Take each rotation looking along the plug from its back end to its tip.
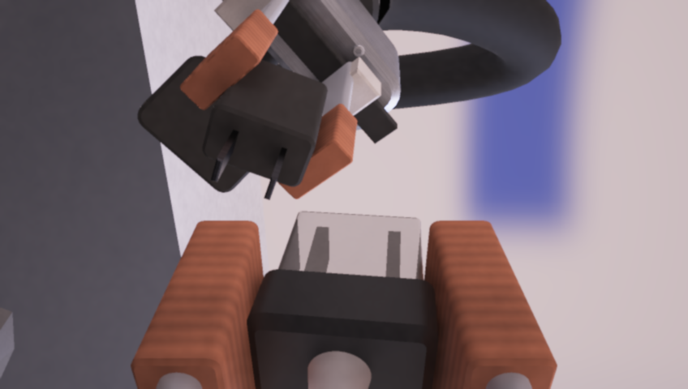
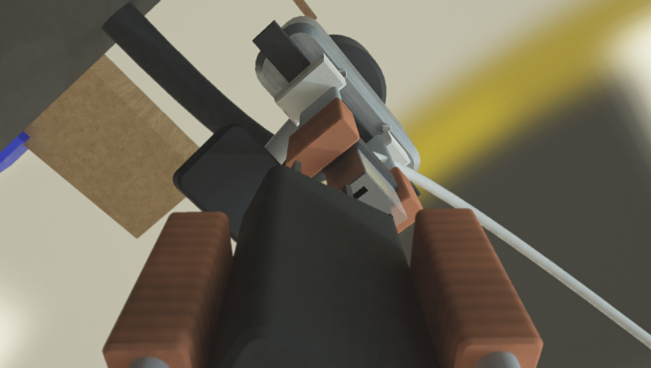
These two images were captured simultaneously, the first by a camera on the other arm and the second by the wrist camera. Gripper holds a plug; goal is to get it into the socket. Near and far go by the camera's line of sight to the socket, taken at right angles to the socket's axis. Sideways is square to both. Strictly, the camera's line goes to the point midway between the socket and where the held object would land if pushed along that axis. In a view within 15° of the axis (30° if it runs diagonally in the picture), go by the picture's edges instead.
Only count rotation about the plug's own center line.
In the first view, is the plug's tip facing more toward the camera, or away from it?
Toward
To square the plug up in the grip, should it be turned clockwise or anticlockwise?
Anticlockwise
